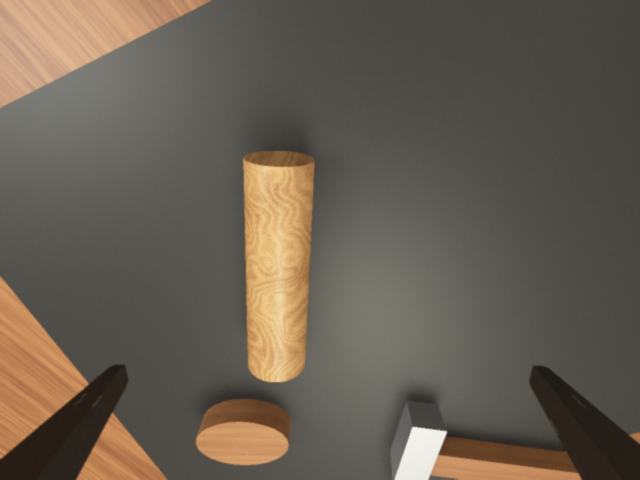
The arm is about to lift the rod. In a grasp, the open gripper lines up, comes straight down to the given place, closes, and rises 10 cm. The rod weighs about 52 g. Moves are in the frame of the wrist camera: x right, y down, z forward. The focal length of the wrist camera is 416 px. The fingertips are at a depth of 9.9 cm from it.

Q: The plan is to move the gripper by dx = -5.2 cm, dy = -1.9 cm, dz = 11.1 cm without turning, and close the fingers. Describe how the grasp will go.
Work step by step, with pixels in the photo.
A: Open fingertips: [125, 265] and [315, 265]
Their height above the table: 1.3 cm
Way in: clear.
The fingers overlap it by 1.8 cm from their tips.
Width at the pads: 3.0 cm
Once gripped, the pads press on it head-on.
Weight: about 52 g
Center of mass: [277, 271], 0.2 cm horizontally from the middle of where it's gripped
The pads can hold that.
Answer: It's held firmly, and lifts cleanly.

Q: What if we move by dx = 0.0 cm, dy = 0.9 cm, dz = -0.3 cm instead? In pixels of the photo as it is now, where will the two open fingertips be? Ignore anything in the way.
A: [121, 416] and [536, 418]

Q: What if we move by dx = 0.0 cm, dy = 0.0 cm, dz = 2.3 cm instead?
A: [163, 347] and [490, 347]
